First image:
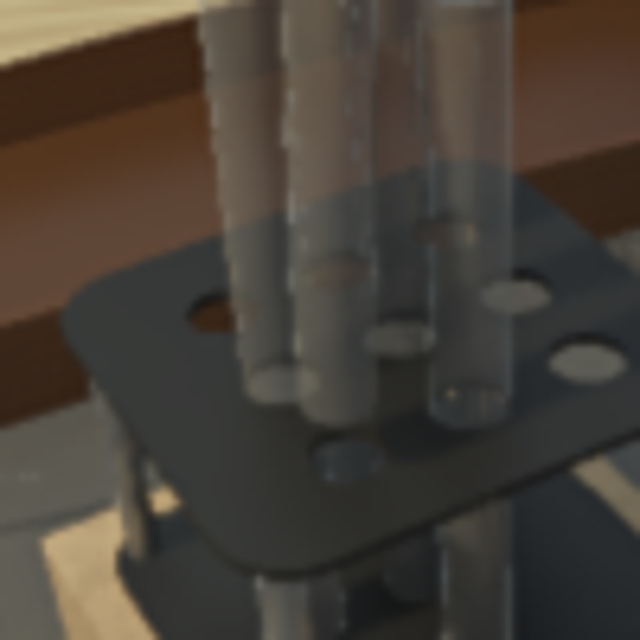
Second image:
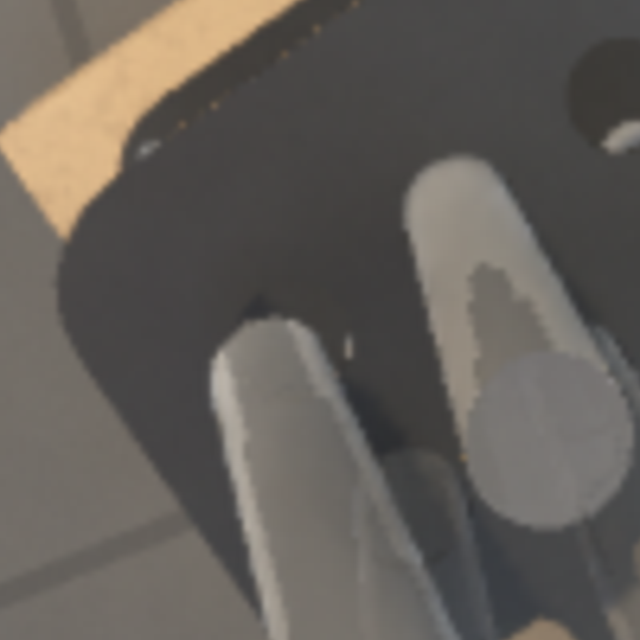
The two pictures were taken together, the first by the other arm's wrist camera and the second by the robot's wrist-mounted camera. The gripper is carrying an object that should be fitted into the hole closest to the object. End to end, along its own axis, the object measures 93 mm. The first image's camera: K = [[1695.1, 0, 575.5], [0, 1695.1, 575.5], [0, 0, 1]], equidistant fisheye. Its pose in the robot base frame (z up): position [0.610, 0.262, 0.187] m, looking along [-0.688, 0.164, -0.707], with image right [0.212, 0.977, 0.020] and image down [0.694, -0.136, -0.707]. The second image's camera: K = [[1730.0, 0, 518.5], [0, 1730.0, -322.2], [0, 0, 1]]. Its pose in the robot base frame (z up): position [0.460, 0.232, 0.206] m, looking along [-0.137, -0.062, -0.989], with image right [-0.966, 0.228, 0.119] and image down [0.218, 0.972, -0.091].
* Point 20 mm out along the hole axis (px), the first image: [333, 305]
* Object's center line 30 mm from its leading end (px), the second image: [328, 544]
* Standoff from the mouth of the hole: 8.1 mm
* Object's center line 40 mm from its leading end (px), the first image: [328, 44]

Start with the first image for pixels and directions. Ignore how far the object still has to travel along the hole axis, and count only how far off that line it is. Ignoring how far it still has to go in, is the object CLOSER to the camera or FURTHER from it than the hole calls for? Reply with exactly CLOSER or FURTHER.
CLOSER

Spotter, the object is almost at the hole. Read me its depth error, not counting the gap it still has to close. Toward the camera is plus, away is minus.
+1.6 mm
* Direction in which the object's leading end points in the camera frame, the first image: [-0.04, 0.79, 0.61]
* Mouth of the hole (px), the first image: [346, 454]

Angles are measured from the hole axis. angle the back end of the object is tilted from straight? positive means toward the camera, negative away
-7.3°

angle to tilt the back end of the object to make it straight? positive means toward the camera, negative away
+7.3°

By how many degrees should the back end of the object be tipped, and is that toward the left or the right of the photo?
2.5°, toward the left.
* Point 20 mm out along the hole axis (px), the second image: [290, 428]
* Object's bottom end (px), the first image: [339, 406]
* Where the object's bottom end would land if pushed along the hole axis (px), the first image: [344, 464]
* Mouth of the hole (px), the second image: [293, 341]
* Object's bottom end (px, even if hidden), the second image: [269, 373]
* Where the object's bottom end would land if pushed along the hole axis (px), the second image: [271, 341]

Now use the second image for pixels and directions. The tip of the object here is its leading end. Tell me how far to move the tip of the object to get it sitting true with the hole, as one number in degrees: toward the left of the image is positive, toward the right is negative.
-7.7°

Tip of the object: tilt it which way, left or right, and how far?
7.7° to the right
